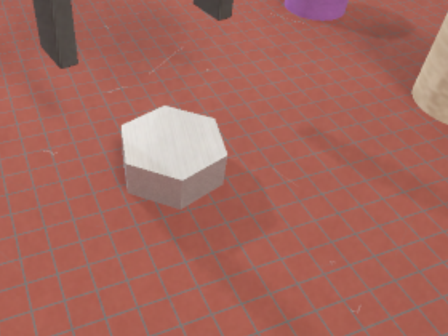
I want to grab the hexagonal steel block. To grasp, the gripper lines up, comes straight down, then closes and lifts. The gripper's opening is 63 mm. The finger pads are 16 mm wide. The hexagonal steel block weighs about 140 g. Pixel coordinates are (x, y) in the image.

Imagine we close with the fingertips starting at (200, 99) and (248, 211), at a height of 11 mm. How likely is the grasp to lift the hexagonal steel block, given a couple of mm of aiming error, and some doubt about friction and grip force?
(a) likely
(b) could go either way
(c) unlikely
b
